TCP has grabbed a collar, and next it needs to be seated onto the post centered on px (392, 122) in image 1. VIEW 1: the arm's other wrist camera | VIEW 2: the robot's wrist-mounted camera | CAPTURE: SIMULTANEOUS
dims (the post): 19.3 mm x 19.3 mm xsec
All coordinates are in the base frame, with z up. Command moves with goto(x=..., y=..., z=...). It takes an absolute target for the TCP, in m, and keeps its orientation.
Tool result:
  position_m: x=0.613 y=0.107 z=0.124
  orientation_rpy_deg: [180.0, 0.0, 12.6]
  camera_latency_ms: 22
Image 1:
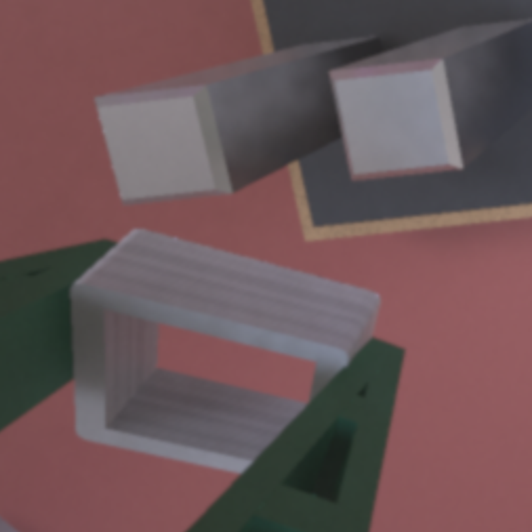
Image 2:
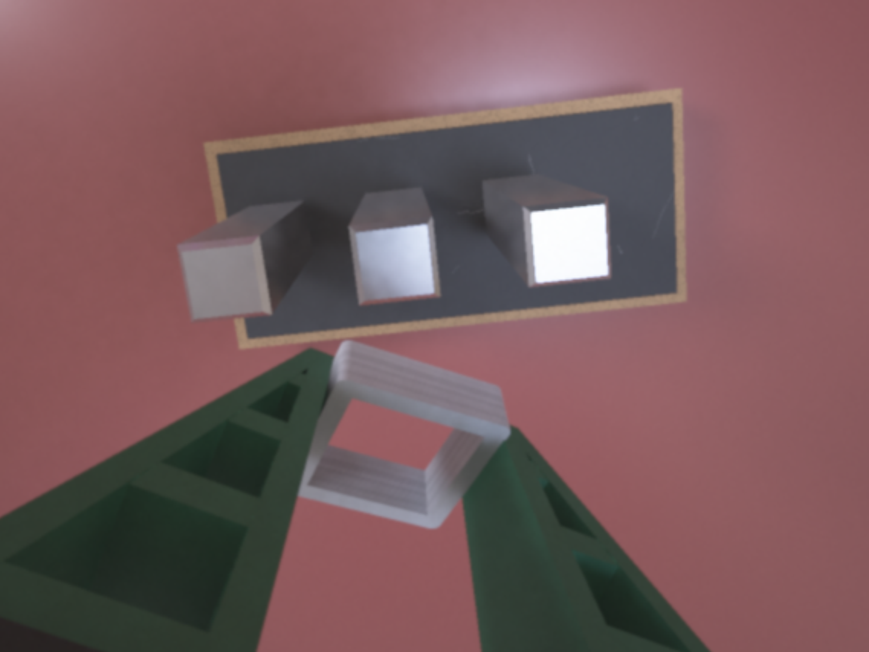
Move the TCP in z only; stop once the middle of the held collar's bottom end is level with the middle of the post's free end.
goto(x=0.613, y=0.107, z=0.087)

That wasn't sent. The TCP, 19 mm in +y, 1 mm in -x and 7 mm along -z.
goto(x=0.612, y=0.126, z=0.117)
